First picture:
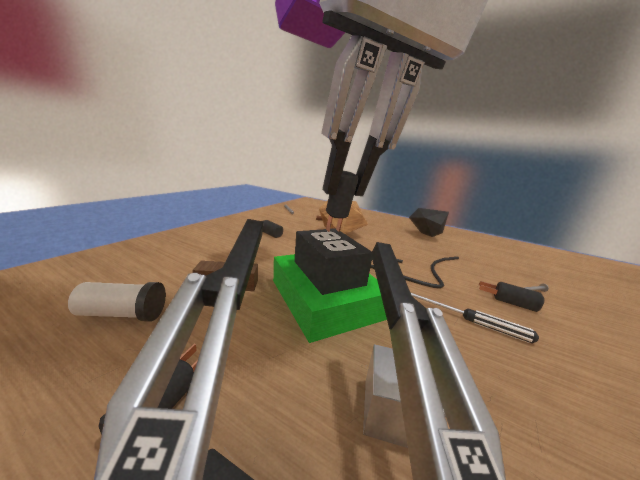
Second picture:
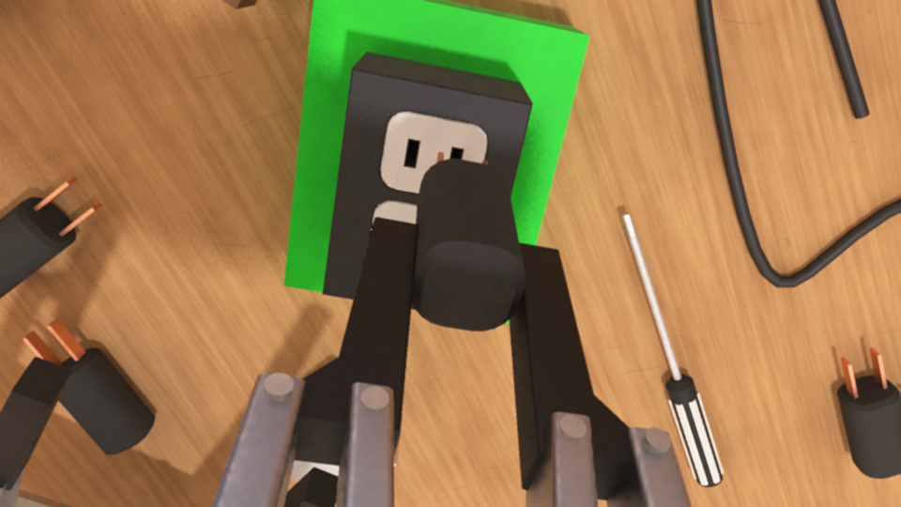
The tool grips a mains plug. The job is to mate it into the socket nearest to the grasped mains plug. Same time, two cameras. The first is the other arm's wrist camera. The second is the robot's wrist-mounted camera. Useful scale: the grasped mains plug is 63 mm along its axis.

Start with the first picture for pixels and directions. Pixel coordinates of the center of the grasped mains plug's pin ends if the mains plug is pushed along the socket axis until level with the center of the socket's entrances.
(332, 234)
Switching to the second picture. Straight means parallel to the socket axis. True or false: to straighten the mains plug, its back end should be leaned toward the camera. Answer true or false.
true
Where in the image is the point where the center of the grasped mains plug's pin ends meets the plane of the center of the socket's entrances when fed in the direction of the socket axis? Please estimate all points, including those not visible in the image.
(460, 161)
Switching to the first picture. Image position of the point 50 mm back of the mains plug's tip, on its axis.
(343, 186)
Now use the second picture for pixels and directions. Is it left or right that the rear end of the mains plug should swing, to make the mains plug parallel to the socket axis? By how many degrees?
left, 1°
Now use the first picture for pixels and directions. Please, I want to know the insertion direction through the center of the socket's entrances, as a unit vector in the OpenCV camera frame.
[-0.09, 0.93, 0.36]
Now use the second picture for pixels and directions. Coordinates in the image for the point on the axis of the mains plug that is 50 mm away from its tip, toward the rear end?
(466, 259)
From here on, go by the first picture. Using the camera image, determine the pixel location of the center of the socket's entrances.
(326, 235)
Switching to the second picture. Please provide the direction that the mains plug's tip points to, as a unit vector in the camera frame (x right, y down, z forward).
[-0.03, -0.53, 0.85]
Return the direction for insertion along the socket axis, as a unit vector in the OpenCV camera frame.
[-0.02, -0.40, 0.92]
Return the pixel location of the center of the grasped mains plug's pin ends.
(460, 165)
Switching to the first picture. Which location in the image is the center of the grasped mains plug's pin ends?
(332, 230)
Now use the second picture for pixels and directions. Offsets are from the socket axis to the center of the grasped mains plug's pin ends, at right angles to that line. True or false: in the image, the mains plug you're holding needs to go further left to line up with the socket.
True
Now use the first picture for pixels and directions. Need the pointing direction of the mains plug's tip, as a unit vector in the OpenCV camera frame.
[-0.19, 0.87, 0.45]
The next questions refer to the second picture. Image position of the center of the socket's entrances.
(433, 157)
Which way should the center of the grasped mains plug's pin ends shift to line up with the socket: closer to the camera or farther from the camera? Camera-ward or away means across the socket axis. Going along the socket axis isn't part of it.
closer
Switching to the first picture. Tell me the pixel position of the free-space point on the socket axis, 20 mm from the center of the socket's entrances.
(328, 217)
